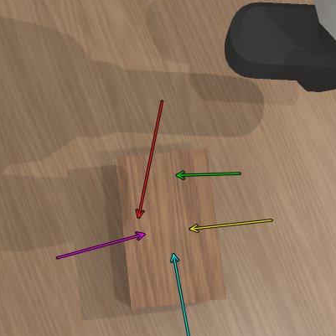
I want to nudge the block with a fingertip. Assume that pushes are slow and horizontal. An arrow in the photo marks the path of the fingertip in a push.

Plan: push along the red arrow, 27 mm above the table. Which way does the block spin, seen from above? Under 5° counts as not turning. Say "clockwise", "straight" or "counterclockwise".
counterclockwise

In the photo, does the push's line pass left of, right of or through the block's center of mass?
Left of it

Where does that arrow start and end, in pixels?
From [162, 100] to [138, 217]
